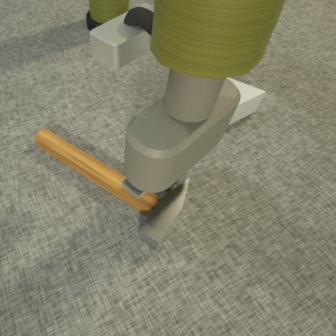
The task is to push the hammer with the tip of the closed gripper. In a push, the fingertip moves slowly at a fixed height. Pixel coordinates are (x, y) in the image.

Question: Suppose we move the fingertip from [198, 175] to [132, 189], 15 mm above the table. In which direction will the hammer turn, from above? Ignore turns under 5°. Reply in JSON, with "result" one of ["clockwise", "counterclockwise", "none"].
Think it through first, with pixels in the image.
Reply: In the image, it goes mostly left.
The center of mass is at [155, 209].
The push's line passes above the center of mass.
Pushing left, above the center of mass, turns it counterclockwise.
Answer: {"result": "counterclockwise"}
